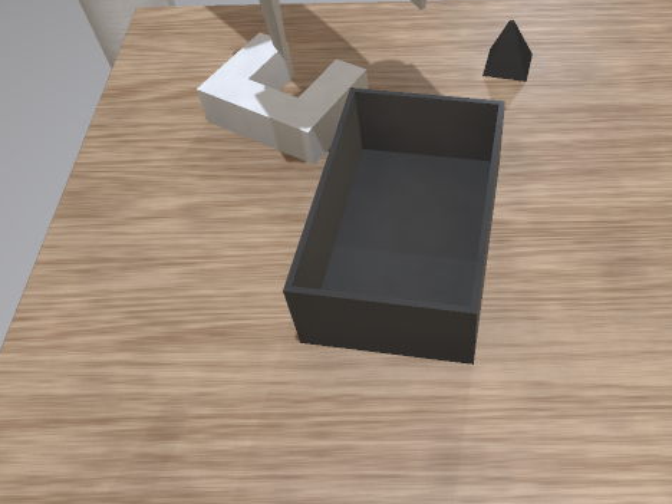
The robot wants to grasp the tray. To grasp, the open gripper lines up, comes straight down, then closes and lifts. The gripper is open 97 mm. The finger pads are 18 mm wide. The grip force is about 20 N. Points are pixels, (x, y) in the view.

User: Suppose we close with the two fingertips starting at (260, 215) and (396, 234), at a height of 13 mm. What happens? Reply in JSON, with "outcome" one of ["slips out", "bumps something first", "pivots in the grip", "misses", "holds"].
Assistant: {"outcome": "holds"}
